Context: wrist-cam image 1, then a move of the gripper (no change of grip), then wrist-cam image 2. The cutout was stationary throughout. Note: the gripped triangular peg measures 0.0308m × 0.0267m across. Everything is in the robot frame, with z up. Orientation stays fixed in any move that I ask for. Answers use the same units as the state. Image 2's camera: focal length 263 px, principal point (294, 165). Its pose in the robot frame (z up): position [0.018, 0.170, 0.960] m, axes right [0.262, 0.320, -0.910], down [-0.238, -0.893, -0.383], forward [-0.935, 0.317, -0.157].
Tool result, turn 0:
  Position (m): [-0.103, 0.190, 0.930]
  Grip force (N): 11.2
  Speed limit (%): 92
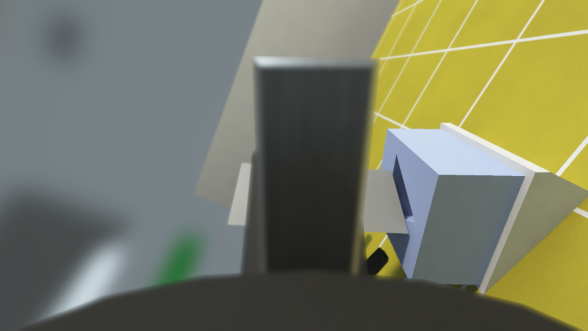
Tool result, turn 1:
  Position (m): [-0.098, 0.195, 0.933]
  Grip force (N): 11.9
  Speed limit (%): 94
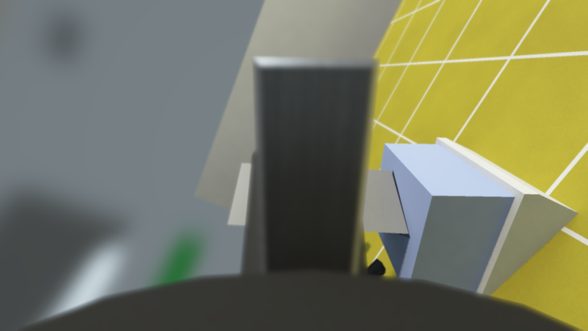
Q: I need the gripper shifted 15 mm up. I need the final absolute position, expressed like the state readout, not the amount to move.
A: [-0.098, 0.195, 0.948]

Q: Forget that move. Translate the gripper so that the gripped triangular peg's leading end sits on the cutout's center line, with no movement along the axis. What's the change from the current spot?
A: [0.000, 0.000, 0.000]

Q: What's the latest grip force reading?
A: 11.9 N

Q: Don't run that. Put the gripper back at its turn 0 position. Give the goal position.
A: [-0.103, 0.190, 0.930]
